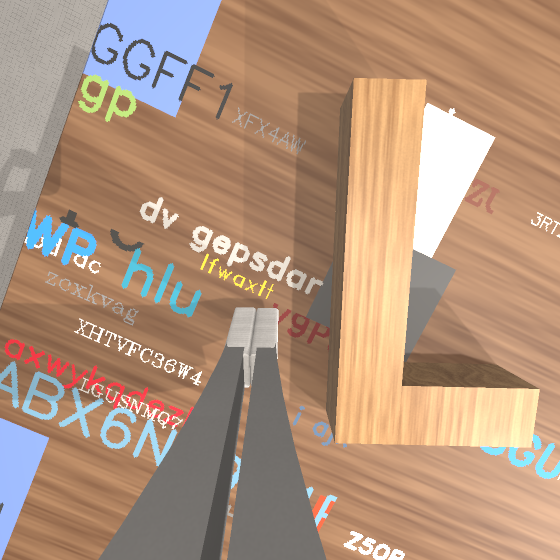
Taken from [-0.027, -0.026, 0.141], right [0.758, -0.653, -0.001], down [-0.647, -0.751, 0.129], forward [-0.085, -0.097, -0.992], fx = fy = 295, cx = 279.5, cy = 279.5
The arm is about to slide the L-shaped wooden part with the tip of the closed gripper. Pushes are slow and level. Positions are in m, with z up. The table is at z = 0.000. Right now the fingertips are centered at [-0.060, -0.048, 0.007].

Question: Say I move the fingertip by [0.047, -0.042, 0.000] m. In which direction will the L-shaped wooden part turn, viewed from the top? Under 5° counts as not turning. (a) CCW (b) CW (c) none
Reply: a
